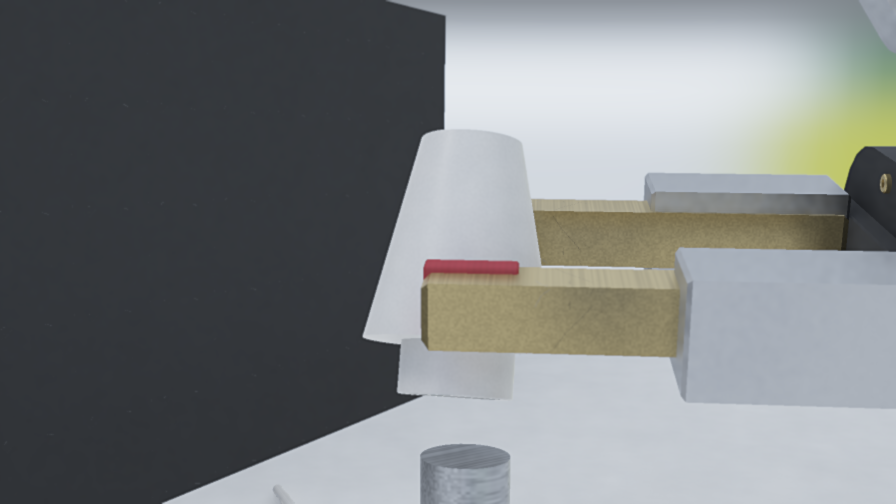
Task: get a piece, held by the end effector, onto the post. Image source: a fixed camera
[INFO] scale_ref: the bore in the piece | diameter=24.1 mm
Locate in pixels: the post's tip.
[465, 455]

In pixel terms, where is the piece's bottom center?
[454, 396]

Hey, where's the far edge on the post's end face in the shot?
[465, 443]

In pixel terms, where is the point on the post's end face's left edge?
[420, 455]

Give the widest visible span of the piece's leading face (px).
115 px

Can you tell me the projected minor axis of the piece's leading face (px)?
3 px

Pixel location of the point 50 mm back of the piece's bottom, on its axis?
[468, 203]

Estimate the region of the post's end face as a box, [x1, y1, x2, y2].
[420, 443, 510, 469]

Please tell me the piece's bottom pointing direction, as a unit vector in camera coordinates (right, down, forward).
[-0.07, 0.99, -0.16]

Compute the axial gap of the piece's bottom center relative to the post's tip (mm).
12.6 mm

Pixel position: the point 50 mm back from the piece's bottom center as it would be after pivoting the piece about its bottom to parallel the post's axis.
[457, 199]

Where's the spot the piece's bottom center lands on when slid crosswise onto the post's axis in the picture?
[465, 405]

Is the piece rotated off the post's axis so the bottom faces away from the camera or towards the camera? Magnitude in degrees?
towards, 14°

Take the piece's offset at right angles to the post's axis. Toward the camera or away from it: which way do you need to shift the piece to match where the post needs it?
Toward

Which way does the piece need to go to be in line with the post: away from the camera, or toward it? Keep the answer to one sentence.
It needs to go toward the camera.

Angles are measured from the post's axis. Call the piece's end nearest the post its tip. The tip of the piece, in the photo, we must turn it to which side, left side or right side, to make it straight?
right

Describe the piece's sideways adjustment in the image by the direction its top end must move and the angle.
Left, 3°
